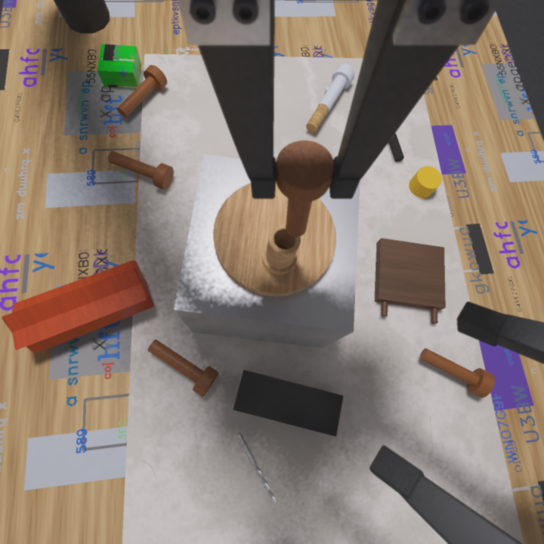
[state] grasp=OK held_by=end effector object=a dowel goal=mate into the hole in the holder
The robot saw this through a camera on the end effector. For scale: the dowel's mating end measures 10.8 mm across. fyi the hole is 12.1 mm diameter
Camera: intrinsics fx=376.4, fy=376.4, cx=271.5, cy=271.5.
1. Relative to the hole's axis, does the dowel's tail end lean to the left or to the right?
Left
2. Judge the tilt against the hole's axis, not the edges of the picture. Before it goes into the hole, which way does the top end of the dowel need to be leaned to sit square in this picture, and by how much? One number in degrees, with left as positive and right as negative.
-5°
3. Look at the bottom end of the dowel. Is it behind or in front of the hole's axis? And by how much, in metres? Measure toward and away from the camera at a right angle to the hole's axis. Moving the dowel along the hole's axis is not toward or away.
0.003 m behind
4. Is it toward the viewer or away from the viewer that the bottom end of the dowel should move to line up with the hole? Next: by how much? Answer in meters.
0.003 m toward
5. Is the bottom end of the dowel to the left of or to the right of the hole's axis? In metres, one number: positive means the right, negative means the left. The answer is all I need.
+0.004
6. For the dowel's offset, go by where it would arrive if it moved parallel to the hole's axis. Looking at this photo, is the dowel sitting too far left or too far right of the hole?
It's sitting too far right.
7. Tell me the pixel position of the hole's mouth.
x=284, y=238
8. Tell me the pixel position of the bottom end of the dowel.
x=296, y=227
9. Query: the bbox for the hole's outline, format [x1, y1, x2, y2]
[273, 228, 295, 249]
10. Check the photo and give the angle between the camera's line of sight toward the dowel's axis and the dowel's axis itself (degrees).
25
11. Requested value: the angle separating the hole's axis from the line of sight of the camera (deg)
23
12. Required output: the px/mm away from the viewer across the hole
1.7
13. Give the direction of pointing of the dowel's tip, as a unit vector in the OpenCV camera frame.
[0.00, 0.31, 0.95]
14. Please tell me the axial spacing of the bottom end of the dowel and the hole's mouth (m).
0.011
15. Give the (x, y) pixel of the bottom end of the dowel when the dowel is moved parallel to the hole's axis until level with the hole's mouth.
x=293, y=235
